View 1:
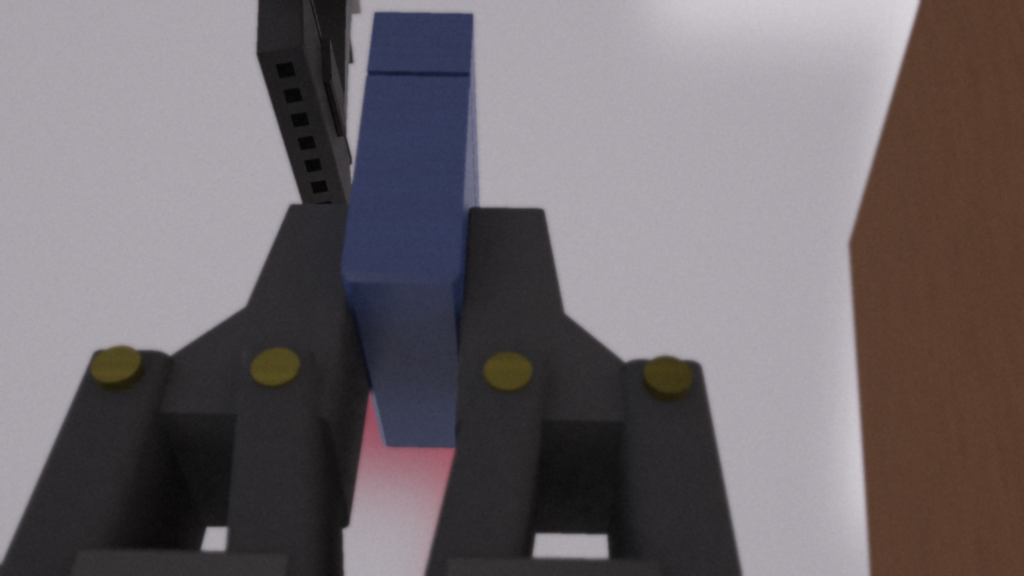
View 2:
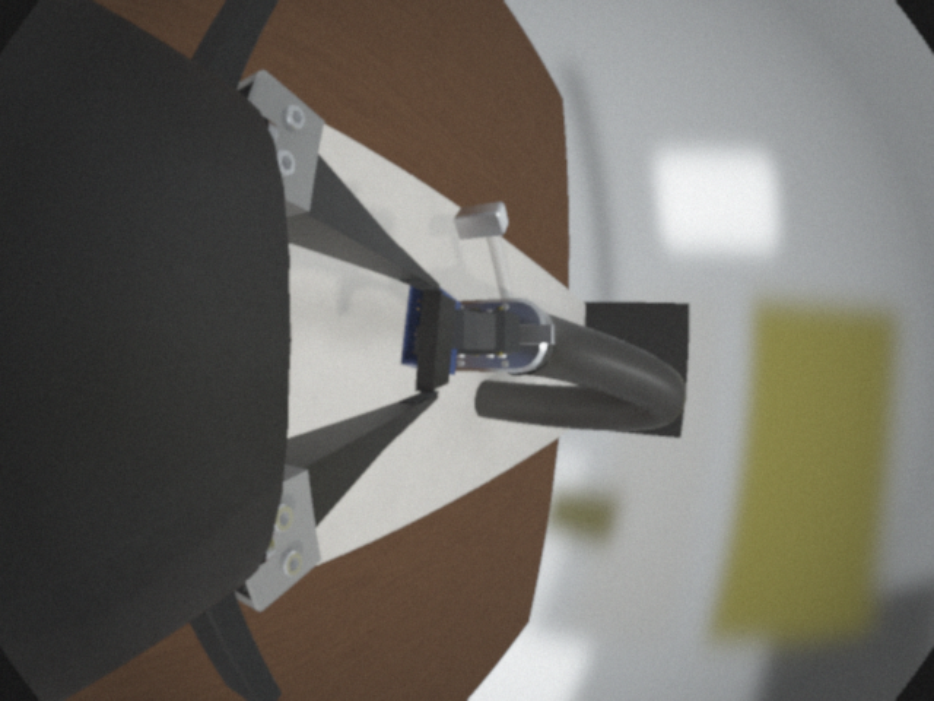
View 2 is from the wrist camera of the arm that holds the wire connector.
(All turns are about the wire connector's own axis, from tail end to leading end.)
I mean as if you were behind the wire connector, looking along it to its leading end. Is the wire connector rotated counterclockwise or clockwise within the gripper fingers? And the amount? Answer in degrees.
Clockwise, 4.5°
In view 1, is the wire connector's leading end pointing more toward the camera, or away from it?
Toward
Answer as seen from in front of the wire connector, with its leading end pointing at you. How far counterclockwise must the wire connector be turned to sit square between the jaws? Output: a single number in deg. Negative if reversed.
-4.5
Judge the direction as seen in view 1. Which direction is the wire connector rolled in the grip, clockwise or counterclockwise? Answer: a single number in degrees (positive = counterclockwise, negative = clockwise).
+4.5
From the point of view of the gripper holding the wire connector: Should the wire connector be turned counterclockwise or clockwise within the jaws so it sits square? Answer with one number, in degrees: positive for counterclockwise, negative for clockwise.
+4.5
